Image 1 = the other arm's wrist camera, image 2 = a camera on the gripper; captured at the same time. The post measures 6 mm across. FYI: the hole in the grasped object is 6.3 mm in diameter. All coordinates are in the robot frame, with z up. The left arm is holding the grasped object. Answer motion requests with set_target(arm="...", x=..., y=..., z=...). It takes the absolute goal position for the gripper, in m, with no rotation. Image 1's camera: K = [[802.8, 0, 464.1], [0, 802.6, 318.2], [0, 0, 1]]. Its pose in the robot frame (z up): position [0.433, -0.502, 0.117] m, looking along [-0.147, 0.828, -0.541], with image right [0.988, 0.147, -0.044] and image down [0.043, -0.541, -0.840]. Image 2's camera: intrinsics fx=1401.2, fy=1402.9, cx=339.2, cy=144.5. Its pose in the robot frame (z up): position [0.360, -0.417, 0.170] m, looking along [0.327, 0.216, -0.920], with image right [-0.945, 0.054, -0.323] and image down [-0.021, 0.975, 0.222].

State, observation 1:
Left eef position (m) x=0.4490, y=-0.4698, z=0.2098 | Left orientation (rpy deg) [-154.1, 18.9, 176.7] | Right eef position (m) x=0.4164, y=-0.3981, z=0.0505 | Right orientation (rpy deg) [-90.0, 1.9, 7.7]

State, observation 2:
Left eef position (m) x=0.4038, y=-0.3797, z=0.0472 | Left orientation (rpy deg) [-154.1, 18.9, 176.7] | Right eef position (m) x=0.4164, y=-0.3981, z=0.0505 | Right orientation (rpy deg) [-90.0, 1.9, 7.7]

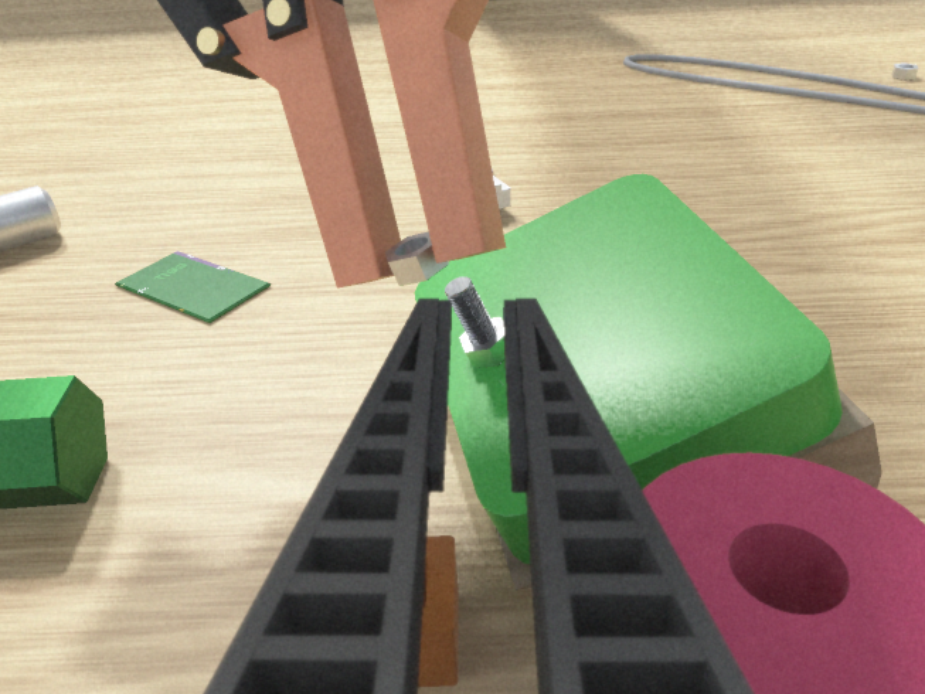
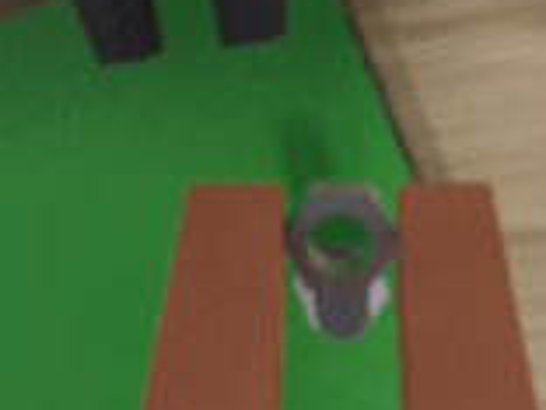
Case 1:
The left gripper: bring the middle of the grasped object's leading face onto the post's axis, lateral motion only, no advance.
set_target(arm="left", x=0.4035, y=-0.3686, z=0.0486)
